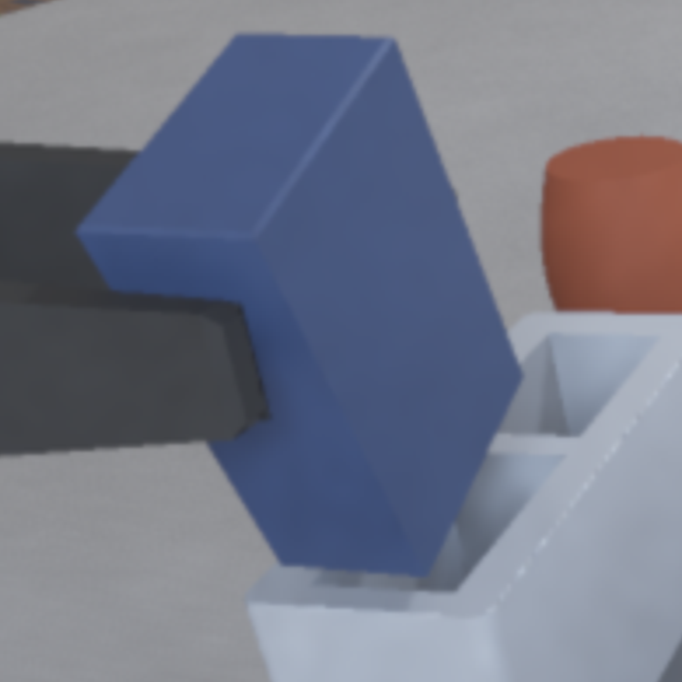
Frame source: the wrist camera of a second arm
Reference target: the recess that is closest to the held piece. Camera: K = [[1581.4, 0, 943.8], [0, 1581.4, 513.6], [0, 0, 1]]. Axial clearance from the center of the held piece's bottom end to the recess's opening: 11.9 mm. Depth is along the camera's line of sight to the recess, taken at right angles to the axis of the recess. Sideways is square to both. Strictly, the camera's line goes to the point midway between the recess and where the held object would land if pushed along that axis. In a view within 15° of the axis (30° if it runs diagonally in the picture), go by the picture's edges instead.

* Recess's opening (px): (445, 516)
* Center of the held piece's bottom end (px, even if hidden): (409, 469)
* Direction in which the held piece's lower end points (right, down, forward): [0.08, 0.66, 0.75]
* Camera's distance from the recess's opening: 29.2 cm
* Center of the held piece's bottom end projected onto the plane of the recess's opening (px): (425, 528)
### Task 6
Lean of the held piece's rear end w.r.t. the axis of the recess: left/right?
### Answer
Left
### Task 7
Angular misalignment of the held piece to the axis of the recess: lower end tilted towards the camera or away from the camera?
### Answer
Away
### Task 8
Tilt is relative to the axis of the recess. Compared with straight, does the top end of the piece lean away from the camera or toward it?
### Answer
toward
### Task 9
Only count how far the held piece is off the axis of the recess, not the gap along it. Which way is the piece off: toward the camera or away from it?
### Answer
Toward the camera, 2.9 mm.
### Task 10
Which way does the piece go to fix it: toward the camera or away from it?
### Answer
Away from the camera, 2.9 mm.
